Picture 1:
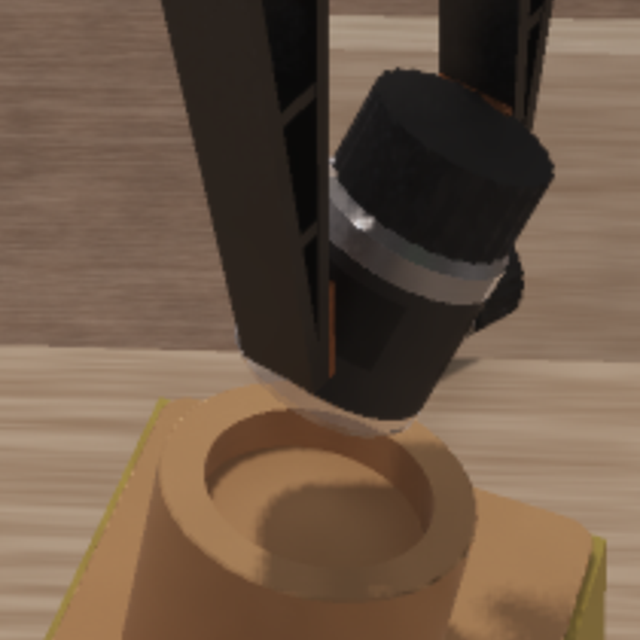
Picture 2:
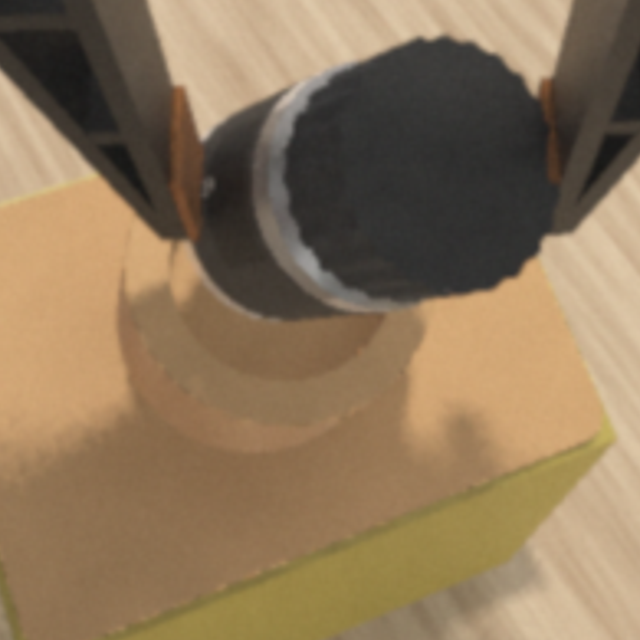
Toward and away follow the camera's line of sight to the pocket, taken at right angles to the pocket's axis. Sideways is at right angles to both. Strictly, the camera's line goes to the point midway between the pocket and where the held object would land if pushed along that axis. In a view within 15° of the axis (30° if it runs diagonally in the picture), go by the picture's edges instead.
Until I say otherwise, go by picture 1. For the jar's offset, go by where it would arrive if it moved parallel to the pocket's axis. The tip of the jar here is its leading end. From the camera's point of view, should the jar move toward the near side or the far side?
Toward the far side.
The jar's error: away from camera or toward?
Toward the camera.
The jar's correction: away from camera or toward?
Away from the camera.
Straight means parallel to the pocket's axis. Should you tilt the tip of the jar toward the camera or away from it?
away
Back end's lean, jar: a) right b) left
a
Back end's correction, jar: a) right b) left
b
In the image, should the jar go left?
No
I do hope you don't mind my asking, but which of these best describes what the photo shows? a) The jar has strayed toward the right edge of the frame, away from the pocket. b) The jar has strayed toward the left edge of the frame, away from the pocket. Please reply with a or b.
b
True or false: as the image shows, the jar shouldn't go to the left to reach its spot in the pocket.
True
